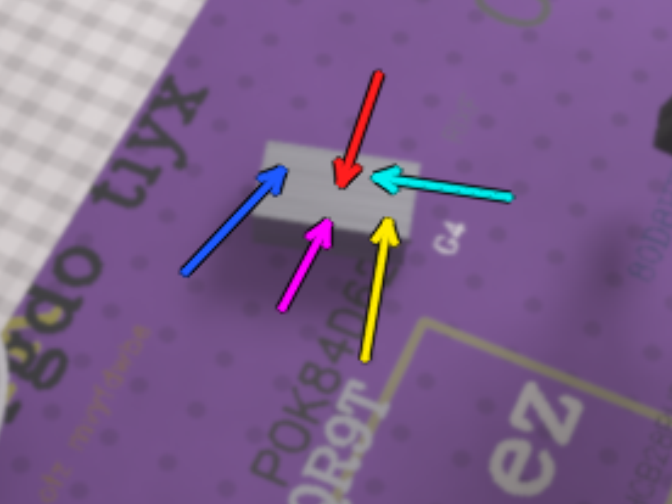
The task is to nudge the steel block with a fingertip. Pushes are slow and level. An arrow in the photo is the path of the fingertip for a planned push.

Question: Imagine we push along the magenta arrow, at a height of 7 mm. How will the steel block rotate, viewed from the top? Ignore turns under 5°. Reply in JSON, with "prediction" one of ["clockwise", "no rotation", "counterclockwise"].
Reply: {"prediction": "no rotation"}
